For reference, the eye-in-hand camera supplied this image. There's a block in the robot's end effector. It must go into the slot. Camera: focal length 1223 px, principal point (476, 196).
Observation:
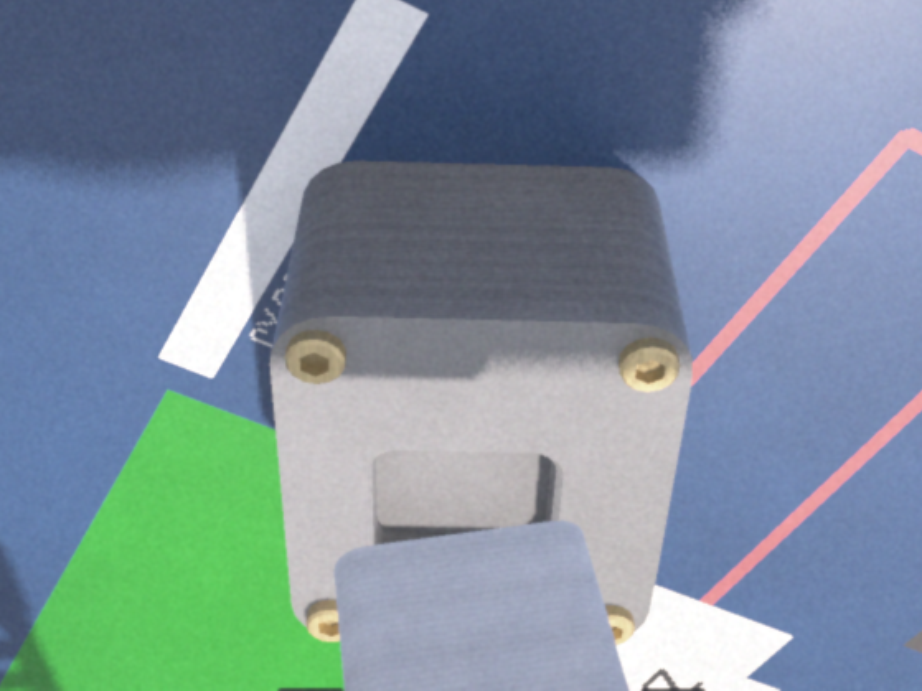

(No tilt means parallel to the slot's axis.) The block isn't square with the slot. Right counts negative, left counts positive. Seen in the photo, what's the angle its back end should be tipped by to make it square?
10°
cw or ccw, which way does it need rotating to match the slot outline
cw
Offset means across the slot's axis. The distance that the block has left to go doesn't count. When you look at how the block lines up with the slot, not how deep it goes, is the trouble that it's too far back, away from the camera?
No
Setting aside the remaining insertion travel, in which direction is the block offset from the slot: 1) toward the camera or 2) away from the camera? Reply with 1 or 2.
1
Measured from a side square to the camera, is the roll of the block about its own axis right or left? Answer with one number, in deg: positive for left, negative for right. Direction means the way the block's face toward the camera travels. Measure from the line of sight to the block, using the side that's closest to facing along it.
-6
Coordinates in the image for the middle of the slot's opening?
(462, 518)
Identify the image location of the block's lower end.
(461, 612)
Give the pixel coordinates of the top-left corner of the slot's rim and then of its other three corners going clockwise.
(370, 454), (558, 458), (546, 577), (373, 574)
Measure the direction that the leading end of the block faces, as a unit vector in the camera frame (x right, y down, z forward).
[-0.17, -0.57, 0.81]
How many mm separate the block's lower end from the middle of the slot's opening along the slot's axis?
35.0 mm
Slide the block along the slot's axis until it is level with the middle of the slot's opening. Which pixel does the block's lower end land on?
(464, 354)
